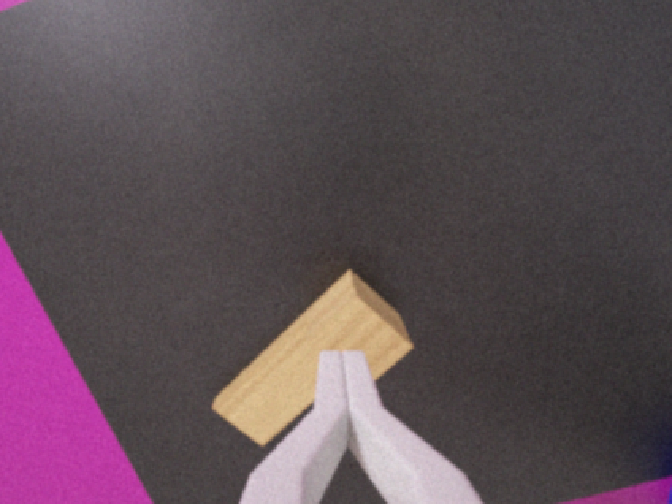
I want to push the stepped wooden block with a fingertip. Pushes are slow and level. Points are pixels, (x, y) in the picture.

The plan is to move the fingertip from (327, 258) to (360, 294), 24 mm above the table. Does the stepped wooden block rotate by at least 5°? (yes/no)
yes
